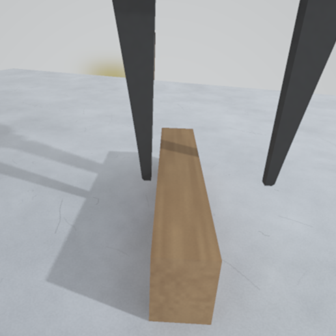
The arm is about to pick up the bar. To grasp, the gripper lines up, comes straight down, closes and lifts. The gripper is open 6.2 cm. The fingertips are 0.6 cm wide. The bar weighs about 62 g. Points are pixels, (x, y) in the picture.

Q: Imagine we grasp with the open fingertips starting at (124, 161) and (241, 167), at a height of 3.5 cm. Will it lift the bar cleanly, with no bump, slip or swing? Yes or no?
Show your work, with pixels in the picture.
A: Way in: clear.
Between the pads: nothing. They close 0.3 cm short of it.
Answer: No
